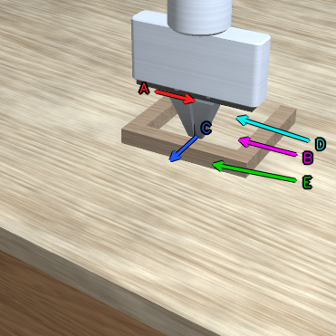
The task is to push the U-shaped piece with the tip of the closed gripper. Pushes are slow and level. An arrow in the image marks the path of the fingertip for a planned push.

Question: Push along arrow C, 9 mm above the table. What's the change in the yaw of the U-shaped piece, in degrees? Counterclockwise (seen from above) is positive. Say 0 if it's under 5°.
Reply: 0
